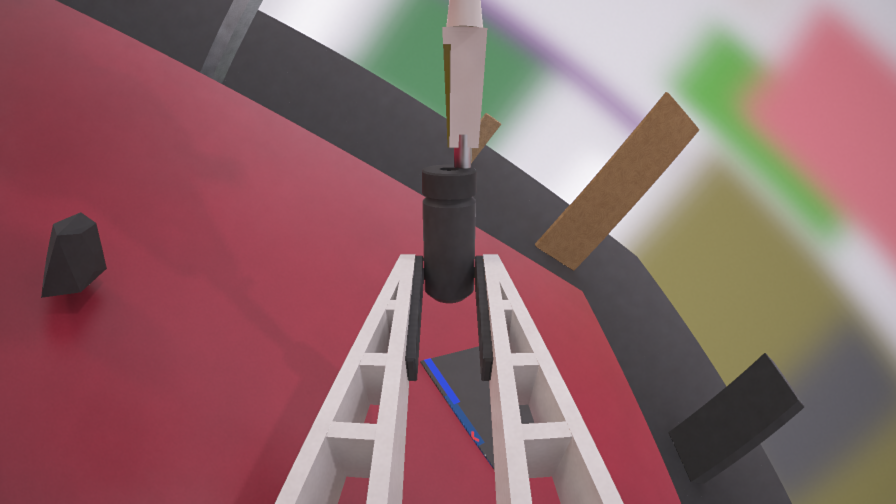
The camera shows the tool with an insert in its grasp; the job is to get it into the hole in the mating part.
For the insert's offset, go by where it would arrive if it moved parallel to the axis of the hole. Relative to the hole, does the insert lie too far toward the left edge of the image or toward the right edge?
It lies too far toward the right edge.
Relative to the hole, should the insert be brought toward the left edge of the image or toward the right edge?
It should be brought toward the left edge.
